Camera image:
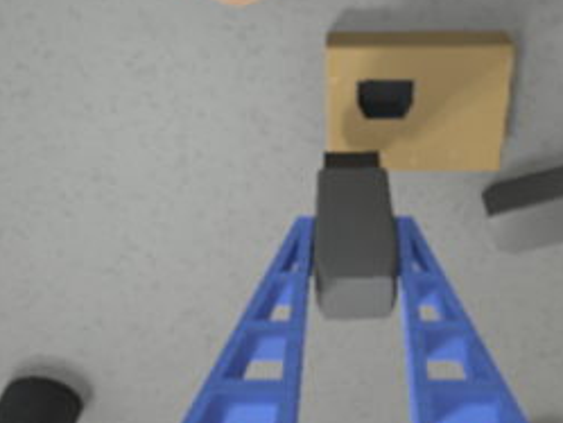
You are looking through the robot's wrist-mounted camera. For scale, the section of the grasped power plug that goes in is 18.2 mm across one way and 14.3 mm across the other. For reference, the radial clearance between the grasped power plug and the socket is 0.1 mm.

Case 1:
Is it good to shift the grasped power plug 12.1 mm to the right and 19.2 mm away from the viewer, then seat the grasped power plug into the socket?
Not yet. That move goes the wrong way. Tilt the grasped power plug's back end 2 degrees toward the viewer, pivoting on its leading end. Move the grasped power plug 12.1 mm to the right and 19.2 mm toward the viewer. Then slide it straight in.

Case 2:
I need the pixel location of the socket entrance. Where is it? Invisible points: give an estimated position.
(385,100)

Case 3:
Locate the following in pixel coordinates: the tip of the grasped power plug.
(351,168)

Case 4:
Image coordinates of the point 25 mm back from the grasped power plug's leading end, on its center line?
(353,220)

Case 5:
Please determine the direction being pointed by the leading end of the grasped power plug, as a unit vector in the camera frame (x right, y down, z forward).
[-0.03, -0.48, 0.87]

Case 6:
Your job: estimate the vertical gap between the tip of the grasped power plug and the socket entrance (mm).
11.3

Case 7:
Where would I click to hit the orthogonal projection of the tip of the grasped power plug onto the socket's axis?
(386,117)

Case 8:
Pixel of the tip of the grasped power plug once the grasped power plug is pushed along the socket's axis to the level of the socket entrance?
(351,149)
